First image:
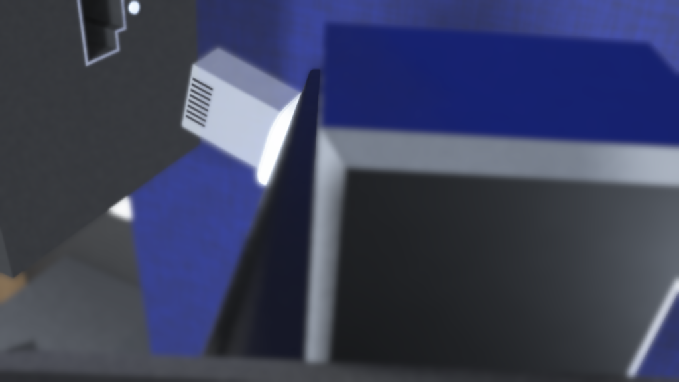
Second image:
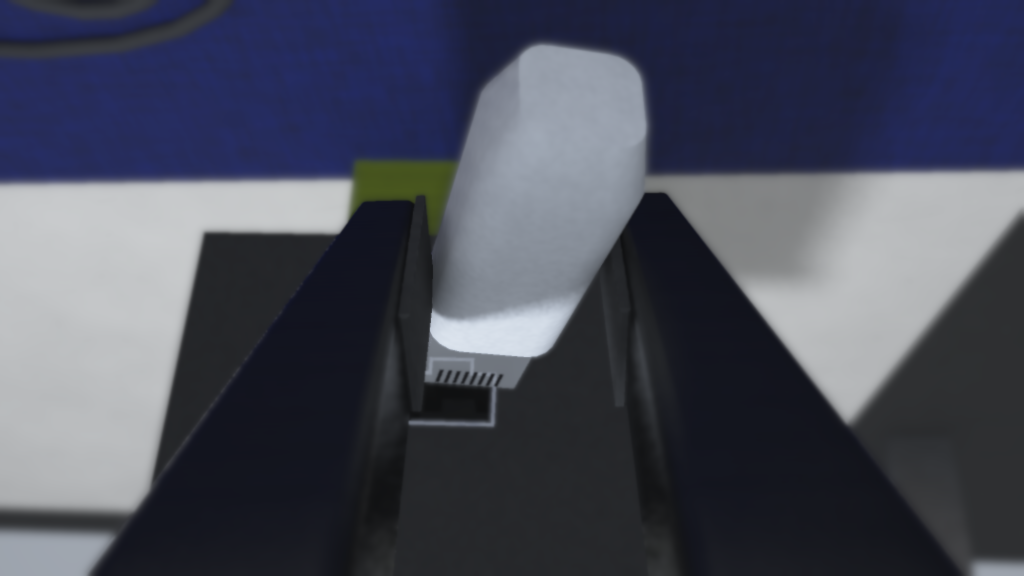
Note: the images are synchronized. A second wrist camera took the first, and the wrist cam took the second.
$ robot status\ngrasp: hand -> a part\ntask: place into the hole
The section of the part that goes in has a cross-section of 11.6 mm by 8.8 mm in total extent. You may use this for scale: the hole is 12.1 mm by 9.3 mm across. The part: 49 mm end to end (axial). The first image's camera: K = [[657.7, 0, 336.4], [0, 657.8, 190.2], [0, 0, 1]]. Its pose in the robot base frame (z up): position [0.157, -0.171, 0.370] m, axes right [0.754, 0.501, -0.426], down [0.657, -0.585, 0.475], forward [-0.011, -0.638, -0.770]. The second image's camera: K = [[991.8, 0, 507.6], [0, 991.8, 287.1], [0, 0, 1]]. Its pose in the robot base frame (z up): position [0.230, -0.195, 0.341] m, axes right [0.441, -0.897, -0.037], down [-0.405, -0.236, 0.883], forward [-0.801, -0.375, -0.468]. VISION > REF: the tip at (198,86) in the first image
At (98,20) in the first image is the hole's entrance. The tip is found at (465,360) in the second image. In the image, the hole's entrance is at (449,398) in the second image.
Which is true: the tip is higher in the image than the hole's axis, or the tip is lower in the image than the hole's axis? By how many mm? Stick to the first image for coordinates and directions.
Lower, 5.5 mm
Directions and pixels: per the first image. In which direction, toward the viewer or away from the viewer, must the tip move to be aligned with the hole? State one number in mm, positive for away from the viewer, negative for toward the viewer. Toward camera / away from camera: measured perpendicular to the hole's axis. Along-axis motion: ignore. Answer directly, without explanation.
1.4
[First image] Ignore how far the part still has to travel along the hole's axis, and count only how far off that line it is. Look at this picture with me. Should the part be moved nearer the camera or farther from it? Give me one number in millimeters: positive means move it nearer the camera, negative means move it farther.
-1.4 mm
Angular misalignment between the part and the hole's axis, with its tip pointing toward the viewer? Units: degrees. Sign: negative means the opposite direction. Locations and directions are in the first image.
9.1
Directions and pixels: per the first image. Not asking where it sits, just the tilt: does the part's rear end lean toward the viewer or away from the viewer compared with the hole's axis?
Away
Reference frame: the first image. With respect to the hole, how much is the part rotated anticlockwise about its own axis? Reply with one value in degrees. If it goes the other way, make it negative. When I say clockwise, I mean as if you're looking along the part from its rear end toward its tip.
2.9
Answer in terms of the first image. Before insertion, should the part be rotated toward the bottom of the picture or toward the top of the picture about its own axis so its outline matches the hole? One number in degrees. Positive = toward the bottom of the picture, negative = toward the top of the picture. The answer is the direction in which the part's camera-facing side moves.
-2.9
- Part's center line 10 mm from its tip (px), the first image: (254,117)
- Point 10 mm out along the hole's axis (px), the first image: (148,35)
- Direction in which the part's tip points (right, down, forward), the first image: [-0.87, -0.48, 0.13]
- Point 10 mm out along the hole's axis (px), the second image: (442,370)
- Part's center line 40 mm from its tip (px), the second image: (552,163)
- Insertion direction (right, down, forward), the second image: [0.03, 0.47, 0.88]
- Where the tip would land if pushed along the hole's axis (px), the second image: (476,424)
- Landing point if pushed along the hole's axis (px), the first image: (84,51)
